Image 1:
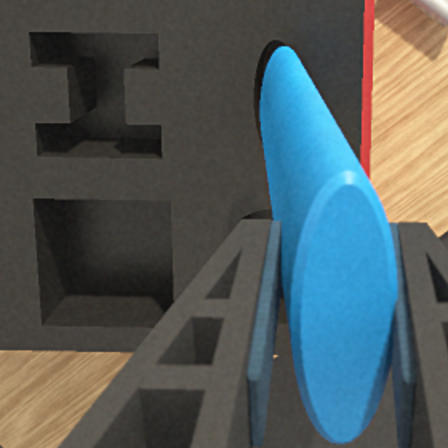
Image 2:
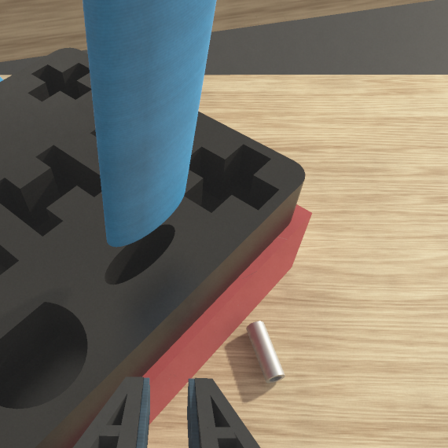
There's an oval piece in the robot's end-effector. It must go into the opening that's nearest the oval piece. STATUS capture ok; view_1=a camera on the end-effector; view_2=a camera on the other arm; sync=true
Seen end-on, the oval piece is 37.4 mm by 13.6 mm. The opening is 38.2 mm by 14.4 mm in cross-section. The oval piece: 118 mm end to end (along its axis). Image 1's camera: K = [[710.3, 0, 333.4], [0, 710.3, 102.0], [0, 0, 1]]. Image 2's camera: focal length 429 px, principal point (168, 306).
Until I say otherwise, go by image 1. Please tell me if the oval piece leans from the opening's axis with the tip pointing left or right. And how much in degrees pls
Left, 8 degrees

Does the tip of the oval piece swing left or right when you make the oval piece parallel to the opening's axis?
Right

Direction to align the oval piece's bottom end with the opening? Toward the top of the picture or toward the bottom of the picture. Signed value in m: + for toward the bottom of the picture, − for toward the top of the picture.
0.0013

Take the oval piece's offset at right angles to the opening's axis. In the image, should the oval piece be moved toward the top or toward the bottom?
Bottom

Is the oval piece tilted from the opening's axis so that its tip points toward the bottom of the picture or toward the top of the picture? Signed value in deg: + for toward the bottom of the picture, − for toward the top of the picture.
-1

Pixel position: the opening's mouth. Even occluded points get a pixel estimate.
(276, 99)

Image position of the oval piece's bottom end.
(283, 110)

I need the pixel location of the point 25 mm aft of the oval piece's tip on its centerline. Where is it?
(290, 132)

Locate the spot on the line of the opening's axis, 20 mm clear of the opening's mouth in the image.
(270, 112)

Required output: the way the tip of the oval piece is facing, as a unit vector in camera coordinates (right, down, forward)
[-0.13, -0.21, 0.97]

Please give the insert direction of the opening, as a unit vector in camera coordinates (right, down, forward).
[0.01, -0.19, 0.98]

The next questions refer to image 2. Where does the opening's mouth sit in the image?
(141, 253)

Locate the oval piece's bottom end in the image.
(147, 214)

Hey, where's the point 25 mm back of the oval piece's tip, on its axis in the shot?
(149, 162)

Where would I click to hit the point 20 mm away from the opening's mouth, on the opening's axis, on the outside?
(136, 218)

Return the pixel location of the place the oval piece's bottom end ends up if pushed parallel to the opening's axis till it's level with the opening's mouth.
(151, 256)

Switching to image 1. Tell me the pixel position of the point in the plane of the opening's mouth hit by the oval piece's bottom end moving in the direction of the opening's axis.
(289, 95)

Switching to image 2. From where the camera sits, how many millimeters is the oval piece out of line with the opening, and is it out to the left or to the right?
3.9 mm, to the right

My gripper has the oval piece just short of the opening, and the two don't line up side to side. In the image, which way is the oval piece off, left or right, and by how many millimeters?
Right, 3.9 mm

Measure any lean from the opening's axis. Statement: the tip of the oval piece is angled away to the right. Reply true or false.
false

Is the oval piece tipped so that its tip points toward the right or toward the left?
Its tip points toward the left.

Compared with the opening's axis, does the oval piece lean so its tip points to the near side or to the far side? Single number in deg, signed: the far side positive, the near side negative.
7

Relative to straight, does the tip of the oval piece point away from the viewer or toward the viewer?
away
